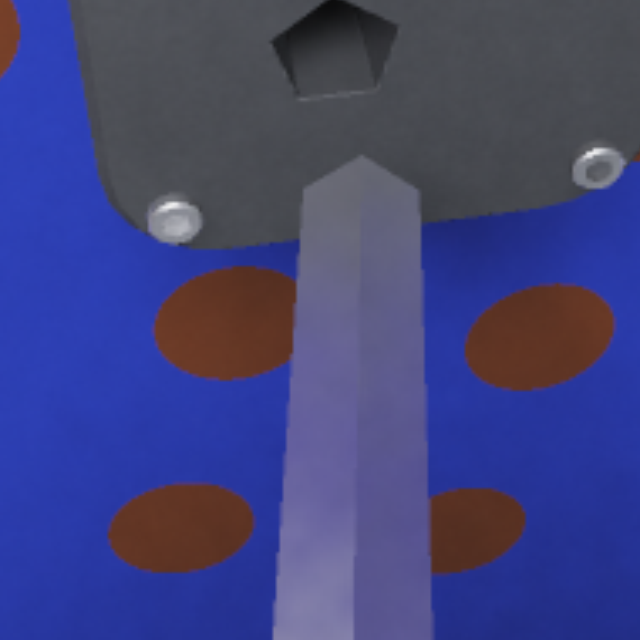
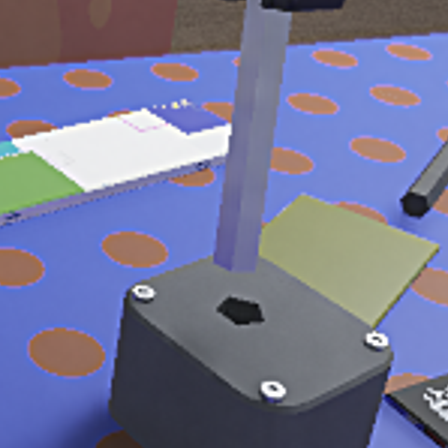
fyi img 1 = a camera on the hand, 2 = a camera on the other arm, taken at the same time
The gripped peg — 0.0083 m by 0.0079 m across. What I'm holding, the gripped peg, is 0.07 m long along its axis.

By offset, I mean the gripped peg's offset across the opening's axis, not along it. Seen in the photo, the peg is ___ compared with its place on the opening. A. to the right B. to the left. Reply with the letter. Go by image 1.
B
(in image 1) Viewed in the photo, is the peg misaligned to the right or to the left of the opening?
Left
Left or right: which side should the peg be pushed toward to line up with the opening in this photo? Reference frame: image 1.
right
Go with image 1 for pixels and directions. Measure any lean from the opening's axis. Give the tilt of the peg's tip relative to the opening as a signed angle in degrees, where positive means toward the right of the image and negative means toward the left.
+8°
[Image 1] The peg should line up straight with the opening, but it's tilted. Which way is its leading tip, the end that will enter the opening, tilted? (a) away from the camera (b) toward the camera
a
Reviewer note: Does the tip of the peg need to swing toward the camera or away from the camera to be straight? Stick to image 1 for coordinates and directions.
The tip needs to swing 8° toward the camera.
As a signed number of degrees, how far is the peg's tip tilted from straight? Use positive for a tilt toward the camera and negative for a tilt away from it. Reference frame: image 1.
-8°
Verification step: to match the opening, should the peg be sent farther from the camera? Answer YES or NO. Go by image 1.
NO
